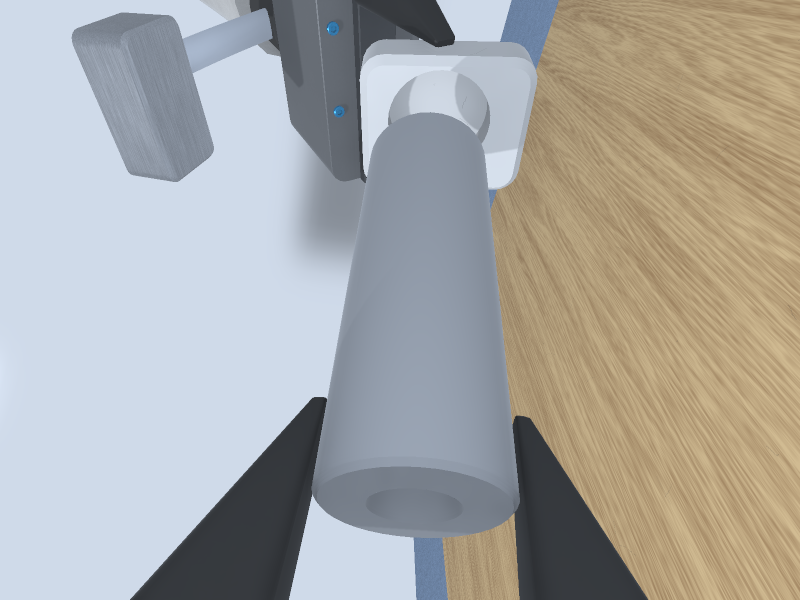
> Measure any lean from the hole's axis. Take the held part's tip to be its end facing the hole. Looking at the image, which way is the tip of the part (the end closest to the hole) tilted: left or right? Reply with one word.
right
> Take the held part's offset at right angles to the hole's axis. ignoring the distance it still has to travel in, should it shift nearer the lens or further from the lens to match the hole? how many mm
further from the lens, 1 mm
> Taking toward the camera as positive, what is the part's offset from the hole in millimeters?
1 mm
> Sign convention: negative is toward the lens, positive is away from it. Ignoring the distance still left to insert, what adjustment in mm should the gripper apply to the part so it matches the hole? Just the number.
1
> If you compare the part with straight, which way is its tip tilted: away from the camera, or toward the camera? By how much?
Toward the camera, 2 degrees
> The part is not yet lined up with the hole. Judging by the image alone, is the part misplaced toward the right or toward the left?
Toward the left
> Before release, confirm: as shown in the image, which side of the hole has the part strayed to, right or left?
Left
